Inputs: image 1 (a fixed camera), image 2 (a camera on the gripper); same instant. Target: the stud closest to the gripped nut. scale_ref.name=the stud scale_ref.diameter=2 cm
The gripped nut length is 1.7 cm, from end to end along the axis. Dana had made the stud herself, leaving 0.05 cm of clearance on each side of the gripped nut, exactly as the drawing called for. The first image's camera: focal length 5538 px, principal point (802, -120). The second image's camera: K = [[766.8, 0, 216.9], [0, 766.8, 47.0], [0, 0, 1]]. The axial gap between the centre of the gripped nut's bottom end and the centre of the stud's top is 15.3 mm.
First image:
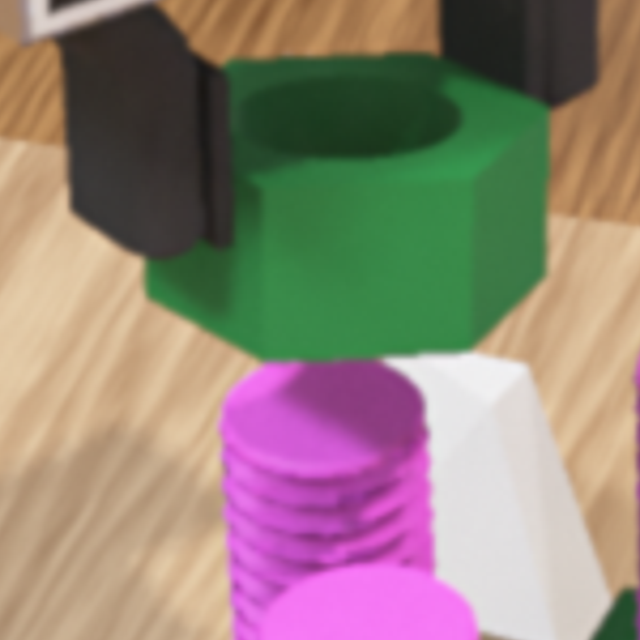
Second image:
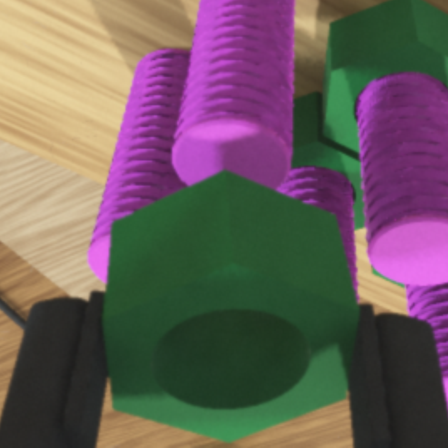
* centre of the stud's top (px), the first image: (323, 406)
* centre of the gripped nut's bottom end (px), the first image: (347, 290)
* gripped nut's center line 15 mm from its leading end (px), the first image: (347, 137)
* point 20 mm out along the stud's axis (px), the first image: (314, 226)
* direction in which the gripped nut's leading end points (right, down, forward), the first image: [-0.03, 0.95, 0.32]
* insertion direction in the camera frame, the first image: [0.00, 0.87, 0.49]
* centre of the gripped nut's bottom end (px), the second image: (223, 262)
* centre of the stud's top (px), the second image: (231, 164)
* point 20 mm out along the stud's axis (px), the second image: (220, 270)
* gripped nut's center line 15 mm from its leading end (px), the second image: (230, 348)
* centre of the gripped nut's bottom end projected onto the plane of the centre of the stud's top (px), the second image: (231, 183)
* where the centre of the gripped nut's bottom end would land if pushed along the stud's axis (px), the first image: (354, 428)
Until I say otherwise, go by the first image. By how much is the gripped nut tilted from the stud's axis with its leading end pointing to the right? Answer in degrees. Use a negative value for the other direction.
-3
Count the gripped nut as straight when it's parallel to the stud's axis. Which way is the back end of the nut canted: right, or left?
It's canted right.
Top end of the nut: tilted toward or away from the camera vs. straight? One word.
away
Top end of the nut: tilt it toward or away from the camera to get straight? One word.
toward
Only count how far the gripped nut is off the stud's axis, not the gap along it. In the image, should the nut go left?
Yes
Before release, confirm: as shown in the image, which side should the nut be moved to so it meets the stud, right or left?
Left
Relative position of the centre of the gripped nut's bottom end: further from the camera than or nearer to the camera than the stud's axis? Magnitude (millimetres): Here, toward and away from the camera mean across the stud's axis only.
nearer, 4 mm
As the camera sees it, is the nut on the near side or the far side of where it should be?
the near side
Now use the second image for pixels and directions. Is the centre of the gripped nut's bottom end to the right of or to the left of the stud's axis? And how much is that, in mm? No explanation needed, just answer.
0 mm
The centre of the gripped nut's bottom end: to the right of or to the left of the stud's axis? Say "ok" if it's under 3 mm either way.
ok
